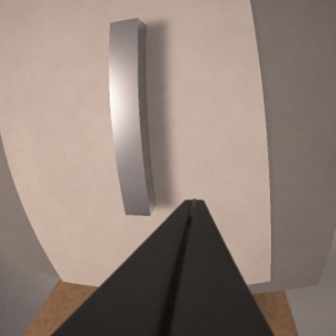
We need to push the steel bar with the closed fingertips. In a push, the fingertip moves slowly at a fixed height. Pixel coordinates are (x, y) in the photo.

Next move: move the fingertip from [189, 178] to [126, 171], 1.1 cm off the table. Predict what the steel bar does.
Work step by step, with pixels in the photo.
In the photo, it goes mostly left.
The center of mass is at [130, 120].
The push's line passes below the center of mass.
Pushing left, below the center of mass, turns it clockwise.
Answer: It slides, and turns clockwise by about 15° (seen from above).
